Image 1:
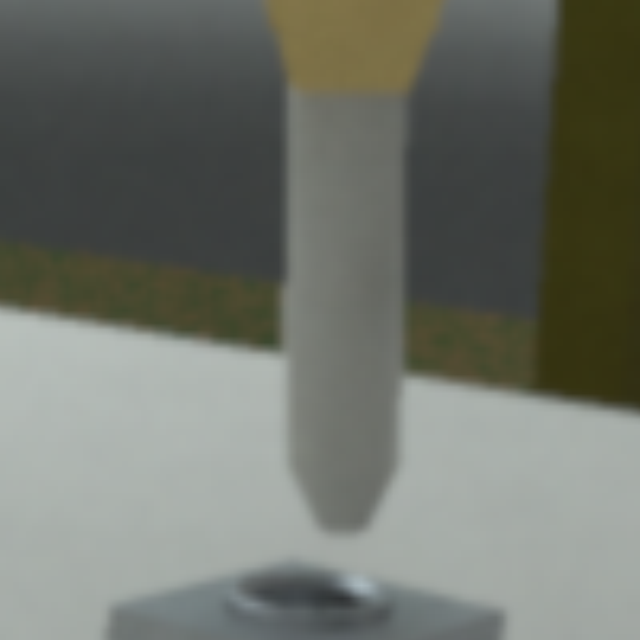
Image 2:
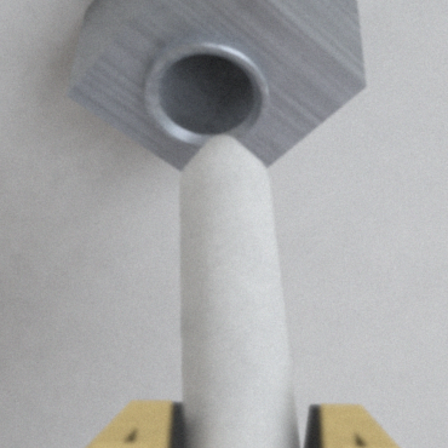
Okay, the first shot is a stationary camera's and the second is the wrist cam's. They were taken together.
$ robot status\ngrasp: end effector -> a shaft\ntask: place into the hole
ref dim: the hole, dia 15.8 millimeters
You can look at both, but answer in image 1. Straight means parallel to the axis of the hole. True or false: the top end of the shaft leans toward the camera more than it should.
False

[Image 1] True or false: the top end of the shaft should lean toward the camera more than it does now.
True

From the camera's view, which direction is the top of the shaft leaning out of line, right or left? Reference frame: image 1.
Left

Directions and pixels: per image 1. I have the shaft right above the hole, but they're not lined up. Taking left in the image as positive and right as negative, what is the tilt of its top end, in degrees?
2°

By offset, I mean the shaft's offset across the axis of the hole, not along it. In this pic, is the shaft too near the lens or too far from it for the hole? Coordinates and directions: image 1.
Too far
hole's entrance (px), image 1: (308, 590)
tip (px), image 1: (342, 529)
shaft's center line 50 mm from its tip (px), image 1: (345, 114)
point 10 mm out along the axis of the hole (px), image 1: (312, 511)
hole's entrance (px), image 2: (206, 101)
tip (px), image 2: (222, 150)
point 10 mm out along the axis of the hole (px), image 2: (203, 142)
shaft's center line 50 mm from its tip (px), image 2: (238, 406)
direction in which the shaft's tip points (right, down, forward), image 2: [-0.06, -0.80, 0.60]
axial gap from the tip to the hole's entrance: 7 mm
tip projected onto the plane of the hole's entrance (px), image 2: (223, 121)
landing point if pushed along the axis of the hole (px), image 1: (340, 585)

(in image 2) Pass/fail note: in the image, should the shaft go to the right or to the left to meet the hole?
To the left

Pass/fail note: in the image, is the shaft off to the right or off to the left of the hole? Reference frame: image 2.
Off to the right
